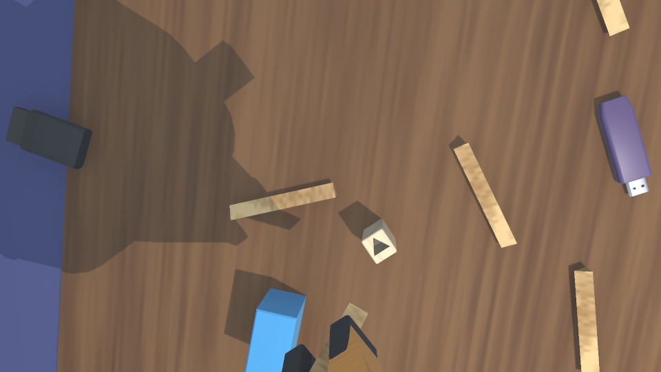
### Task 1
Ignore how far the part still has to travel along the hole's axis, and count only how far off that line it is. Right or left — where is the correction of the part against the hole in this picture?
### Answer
Right

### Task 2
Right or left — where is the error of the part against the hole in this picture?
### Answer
Left

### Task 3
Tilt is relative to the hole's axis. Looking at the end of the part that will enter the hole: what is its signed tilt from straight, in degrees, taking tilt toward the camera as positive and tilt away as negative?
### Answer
9.1°

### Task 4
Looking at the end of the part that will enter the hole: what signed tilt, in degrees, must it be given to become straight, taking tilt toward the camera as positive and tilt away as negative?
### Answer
-9.1°

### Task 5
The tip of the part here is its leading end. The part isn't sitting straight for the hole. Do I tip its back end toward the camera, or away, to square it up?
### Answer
Toward

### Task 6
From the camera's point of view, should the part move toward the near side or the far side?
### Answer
Toward the near side.

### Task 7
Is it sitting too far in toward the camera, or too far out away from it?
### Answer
Too far out away from it

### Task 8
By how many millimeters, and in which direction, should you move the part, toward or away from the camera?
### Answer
16 mm toward the camera

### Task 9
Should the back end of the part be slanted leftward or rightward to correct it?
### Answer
It should be slanted rightward.
